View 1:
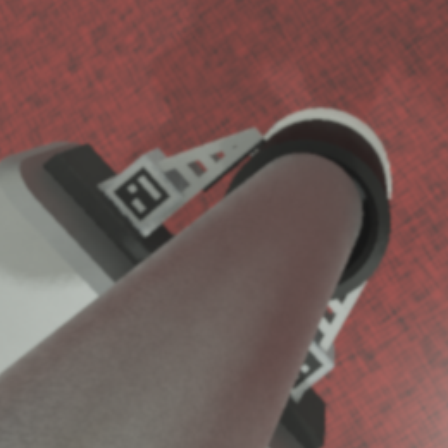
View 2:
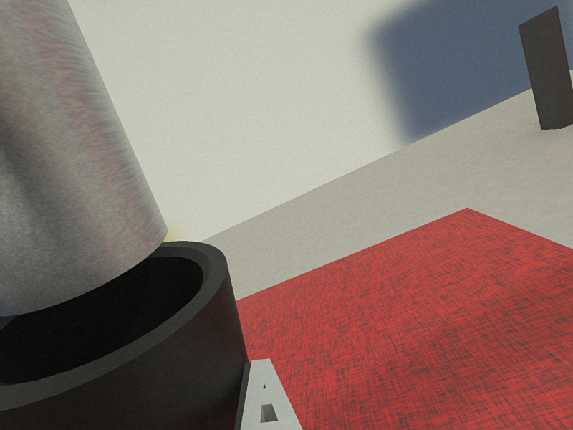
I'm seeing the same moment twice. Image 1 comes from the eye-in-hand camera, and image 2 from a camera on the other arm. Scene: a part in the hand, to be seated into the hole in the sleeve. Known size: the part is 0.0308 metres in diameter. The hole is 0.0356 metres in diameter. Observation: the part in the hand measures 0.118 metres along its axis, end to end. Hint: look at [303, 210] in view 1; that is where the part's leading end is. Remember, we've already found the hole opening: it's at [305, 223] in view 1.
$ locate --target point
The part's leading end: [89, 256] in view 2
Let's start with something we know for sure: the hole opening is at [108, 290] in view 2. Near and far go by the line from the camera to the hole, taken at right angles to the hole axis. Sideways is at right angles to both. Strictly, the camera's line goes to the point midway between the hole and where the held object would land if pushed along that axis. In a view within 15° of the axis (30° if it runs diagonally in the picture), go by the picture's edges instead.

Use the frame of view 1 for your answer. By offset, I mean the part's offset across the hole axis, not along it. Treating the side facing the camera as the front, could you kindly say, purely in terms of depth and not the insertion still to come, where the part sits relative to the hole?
In front of it

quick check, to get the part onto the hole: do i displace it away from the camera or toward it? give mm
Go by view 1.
away from the camera, 5.3 mm

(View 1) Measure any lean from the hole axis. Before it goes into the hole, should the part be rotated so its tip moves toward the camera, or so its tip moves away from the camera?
It should be rotated so its tip moves away from the camera.

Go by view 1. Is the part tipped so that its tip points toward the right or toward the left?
Its tip points toward the right.

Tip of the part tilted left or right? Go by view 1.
Right
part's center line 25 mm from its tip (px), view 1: [277, 245]
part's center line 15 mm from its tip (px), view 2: [46, 187]
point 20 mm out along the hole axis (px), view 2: [69, 192]
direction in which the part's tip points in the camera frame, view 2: [0.19, 0.89, 0.41]
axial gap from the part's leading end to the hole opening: 6.3 mm
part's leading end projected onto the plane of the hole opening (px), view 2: [100, 283]
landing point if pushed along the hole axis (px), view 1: [306, 204]
